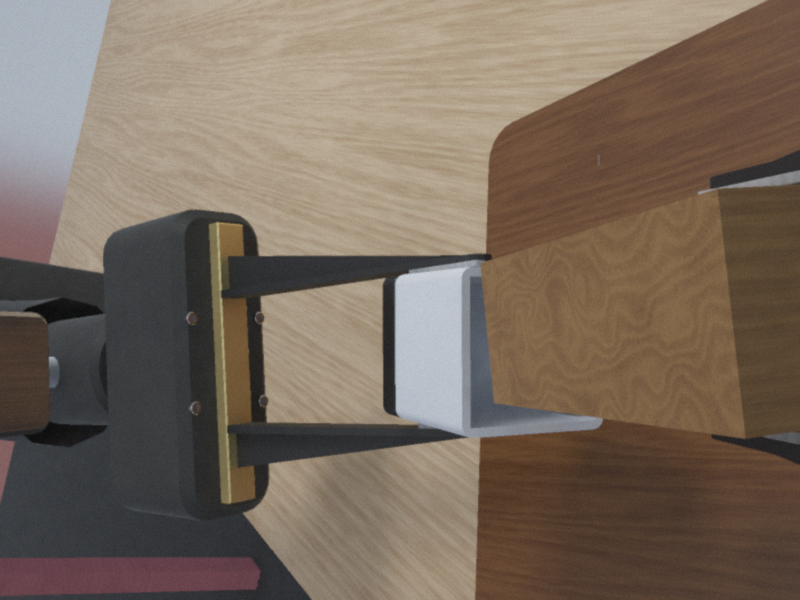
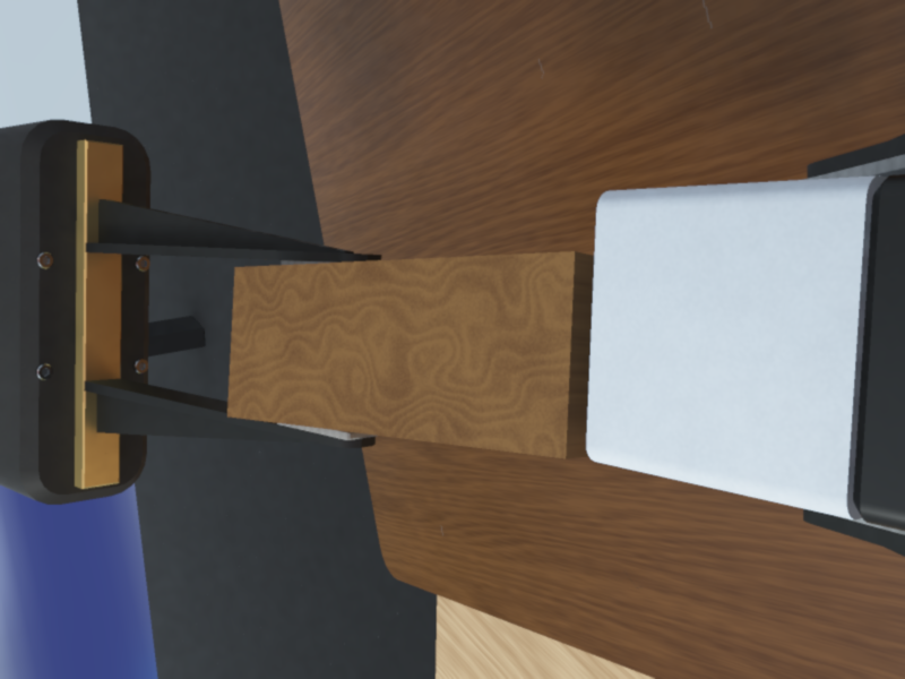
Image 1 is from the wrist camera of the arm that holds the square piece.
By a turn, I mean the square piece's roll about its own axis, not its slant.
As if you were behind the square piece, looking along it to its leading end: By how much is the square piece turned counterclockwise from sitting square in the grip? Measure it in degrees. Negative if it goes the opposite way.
5

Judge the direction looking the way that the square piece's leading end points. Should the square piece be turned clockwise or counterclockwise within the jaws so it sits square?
Clockwise

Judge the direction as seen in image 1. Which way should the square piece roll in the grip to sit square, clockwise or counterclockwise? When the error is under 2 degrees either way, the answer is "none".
Clockwise

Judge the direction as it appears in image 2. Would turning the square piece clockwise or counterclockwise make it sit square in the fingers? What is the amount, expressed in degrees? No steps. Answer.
Counterclockwise, 5 degrees

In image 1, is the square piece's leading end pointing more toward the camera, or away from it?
Away
